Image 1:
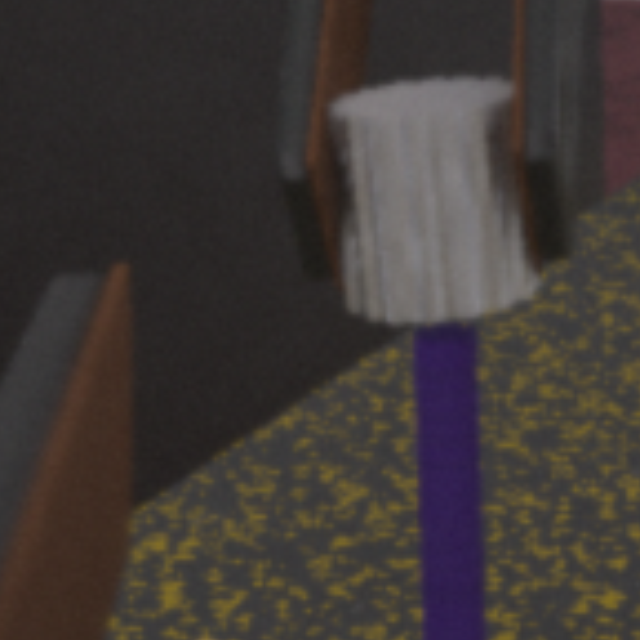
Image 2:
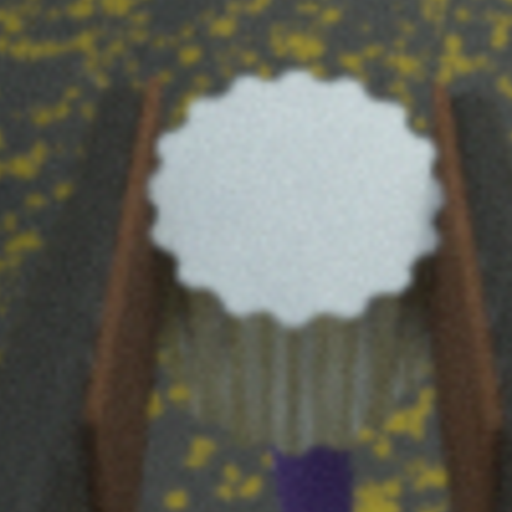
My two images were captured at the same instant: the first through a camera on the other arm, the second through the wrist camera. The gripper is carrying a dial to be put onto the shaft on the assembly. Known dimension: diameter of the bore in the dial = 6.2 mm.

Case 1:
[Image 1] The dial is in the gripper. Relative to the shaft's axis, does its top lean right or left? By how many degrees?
4 degrees left

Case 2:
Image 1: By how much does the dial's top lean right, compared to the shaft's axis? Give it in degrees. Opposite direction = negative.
-4

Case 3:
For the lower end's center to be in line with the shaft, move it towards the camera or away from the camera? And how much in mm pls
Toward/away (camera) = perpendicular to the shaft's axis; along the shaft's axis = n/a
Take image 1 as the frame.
0.0 mm

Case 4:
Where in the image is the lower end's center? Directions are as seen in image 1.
[443, 294]

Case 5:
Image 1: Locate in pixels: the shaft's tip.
[444, 332]

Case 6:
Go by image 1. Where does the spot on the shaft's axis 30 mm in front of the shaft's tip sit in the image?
[434, 10]

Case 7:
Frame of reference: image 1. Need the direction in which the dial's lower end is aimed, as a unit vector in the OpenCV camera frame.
[0.08, 0.99, 0.12]

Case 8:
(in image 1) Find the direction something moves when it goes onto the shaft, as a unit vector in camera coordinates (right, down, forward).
[0.02, 0.99, 0.14]

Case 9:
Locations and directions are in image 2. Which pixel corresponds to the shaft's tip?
[297, 361]

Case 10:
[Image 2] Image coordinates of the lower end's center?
[294, 336]

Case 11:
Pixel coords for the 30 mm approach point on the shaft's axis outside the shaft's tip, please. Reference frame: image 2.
[264, 109]

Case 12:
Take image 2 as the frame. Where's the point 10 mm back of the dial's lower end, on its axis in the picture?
[294, 262]

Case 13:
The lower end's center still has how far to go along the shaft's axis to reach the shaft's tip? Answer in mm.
3.6 mm

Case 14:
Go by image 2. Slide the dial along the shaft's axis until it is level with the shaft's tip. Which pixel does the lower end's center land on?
[297, 361]

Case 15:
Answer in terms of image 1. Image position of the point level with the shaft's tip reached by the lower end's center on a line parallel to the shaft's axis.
[444, 332]
